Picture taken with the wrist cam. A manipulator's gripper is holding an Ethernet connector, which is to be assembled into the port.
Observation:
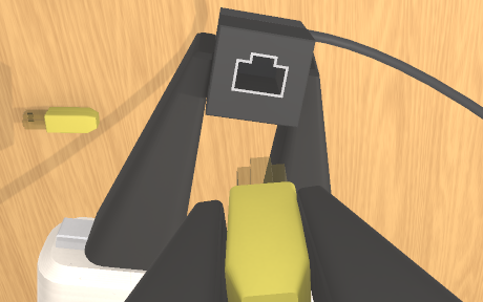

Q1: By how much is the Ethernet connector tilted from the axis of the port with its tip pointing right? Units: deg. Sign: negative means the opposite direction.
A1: 2.0
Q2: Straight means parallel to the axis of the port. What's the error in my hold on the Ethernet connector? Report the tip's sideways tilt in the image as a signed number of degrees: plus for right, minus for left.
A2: 2.0°
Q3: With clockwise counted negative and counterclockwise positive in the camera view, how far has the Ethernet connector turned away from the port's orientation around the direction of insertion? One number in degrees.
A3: +13.6°
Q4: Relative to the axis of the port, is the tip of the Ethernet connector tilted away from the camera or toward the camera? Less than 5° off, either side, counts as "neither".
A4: neither
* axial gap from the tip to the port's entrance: 11 mm
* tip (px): [261, 177]
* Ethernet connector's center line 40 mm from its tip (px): [268, 283]
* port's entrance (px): [260, 78]
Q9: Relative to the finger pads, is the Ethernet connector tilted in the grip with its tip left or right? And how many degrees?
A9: right, 1.9°
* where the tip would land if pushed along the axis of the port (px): [258, 157]
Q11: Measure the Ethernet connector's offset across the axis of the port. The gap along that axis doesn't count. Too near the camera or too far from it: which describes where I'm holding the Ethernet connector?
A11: Too far from it.
